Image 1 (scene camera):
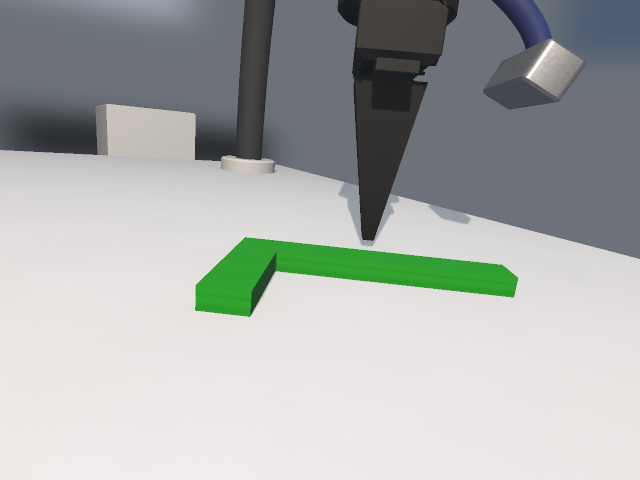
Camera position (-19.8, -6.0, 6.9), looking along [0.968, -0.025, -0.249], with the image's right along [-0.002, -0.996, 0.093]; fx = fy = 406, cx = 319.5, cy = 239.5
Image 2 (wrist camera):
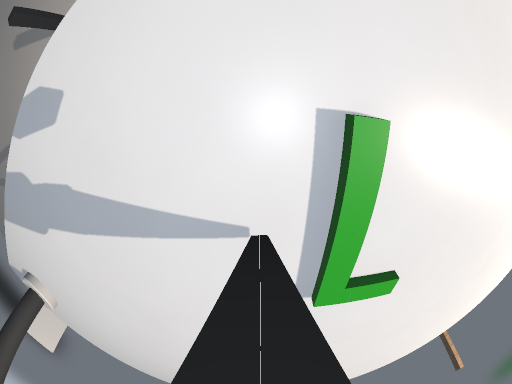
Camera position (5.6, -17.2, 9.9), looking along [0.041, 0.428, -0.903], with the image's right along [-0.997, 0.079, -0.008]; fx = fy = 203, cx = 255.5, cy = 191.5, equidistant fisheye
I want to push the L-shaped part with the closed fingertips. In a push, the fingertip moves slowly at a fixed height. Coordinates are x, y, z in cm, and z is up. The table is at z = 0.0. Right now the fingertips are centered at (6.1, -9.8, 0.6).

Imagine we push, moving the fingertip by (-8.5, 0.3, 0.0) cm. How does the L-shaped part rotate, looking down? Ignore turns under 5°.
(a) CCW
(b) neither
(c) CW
c

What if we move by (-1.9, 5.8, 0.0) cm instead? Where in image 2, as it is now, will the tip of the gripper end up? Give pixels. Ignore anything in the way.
(289, 295)

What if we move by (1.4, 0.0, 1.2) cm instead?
(234, 254)
